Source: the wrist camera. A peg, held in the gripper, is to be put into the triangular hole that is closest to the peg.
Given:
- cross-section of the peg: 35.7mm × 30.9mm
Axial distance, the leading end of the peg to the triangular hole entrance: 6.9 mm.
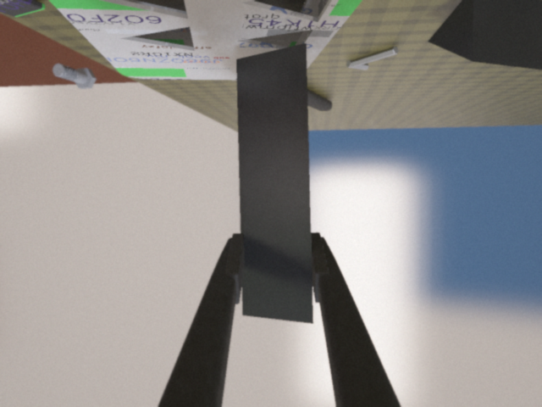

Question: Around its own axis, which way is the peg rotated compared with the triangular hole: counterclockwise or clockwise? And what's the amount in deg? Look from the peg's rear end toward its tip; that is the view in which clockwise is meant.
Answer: Counterclockwise, 6.9 deg

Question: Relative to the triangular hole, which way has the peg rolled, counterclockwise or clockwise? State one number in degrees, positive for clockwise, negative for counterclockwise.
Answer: -6.9

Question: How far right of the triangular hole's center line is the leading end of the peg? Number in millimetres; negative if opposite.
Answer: -0.7

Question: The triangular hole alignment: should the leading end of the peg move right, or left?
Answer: Right

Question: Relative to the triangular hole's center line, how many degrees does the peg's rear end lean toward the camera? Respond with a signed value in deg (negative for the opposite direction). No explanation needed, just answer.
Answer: 4.2

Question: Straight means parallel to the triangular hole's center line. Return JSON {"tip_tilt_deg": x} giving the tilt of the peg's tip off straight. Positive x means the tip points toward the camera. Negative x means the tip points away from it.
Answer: {"tip_tilt_deg": -4.2}

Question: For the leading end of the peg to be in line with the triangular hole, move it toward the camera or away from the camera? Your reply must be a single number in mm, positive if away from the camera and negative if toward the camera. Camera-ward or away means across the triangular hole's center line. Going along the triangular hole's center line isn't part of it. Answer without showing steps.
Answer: -1.0

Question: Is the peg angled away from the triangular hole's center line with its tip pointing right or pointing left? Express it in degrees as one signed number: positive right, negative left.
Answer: -0.8

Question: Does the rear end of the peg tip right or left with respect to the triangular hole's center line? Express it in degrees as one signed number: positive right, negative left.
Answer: 0.8
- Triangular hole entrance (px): [282, 41]
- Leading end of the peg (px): [281, 57]
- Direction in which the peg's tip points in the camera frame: [-0.02, -1.00, 0.01]
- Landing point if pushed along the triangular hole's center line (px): [281, 42]
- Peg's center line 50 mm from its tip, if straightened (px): [282, 167]
